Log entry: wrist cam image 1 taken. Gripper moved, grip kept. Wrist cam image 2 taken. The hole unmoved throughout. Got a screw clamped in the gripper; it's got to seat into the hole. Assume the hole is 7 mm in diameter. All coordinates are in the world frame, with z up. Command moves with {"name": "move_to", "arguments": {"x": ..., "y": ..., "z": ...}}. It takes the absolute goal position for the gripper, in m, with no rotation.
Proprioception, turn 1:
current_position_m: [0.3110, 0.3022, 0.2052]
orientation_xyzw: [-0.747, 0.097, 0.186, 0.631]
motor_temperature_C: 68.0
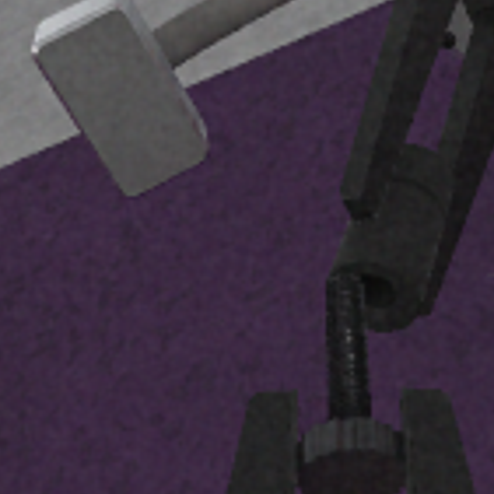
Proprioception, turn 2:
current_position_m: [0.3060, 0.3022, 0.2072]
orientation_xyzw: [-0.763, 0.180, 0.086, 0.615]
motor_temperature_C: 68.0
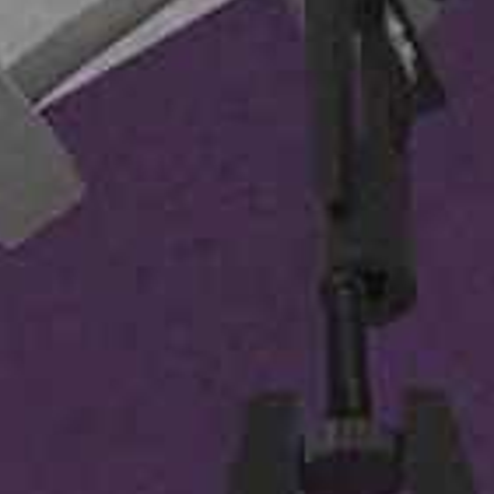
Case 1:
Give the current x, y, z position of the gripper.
[0.3060, 0.3022, 0.2072]
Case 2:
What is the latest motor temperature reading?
68.0 C
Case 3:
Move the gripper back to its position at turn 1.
{"name": "move_to", "arguments": {"x": 0.3110, "y": 0.3022, "z": 0.2052}}
